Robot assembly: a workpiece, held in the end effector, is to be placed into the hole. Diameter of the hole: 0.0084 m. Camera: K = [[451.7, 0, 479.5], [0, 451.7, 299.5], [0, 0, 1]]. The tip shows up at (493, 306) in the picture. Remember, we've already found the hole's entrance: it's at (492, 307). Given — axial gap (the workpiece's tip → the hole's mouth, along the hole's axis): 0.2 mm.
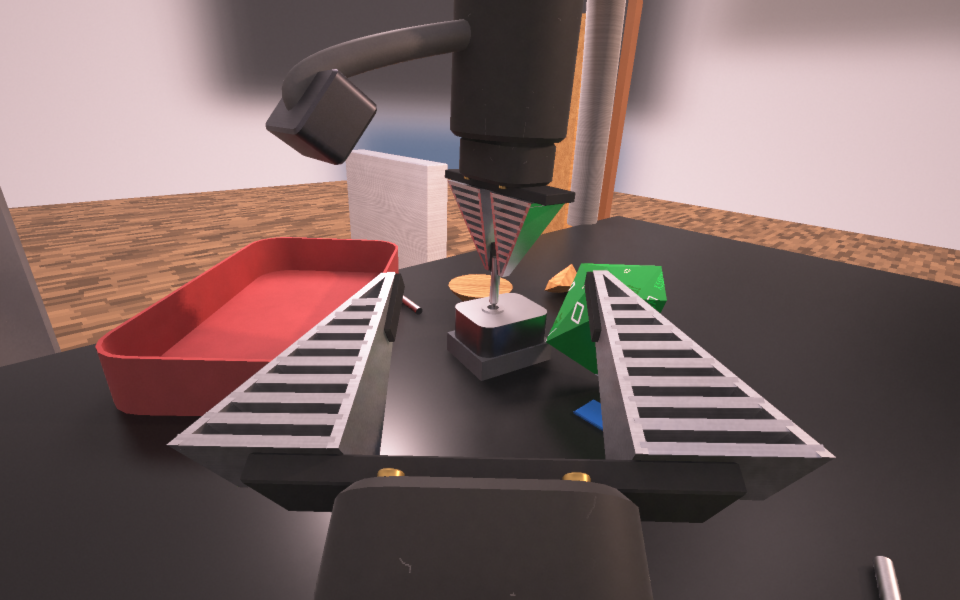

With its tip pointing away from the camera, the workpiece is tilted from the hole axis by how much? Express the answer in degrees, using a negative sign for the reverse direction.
0
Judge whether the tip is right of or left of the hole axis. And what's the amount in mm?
0.2 mm right
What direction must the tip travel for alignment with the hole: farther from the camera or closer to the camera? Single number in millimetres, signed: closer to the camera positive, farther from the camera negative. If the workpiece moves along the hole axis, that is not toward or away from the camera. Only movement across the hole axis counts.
0.6
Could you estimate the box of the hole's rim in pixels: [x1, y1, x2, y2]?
[487, 304, 498, 309]
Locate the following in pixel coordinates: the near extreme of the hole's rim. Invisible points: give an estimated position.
(492, 309)
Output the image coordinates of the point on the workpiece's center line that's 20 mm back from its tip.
(495, 280)
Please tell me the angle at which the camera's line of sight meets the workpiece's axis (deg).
66
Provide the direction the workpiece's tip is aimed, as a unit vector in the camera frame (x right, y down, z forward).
[-0.06, 0.91, 0.40]
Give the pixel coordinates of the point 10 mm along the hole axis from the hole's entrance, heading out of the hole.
(493, 294)
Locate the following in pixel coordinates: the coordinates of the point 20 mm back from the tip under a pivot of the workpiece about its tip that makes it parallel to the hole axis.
(494, 280)
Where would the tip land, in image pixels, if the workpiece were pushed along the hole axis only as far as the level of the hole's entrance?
(493, 306)
